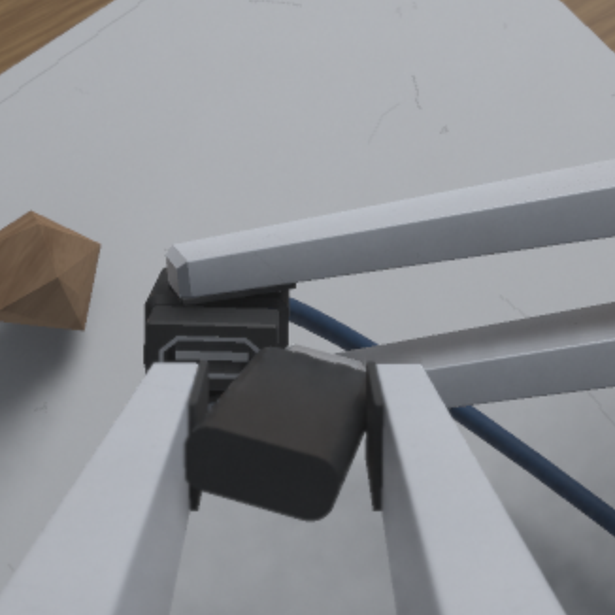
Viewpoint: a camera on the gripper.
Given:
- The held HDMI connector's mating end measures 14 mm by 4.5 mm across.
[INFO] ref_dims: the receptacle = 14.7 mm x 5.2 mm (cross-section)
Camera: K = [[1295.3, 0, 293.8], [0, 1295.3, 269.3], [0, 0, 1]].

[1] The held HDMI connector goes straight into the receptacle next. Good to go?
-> Not yet. Tilt the held HDMI connector's tail end 11° right, pivoting on its tip. Roll it 11° counterclockwise, as seen from its tail end. Shift the held HDMI connector 16.9 mm left and 2.8 mm farther from the camera. Then push it straight in.
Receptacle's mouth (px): [211, 357]
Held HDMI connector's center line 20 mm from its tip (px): [299, 407]
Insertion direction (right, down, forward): [0.00, -0.21, 0.98]
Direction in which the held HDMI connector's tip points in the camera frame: [0.19, -0.20, 0.96]
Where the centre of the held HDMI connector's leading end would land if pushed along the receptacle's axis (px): [323, 349]
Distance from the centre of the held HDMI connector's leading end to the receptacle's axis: 17.1 mm
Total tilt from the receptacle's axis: 11°
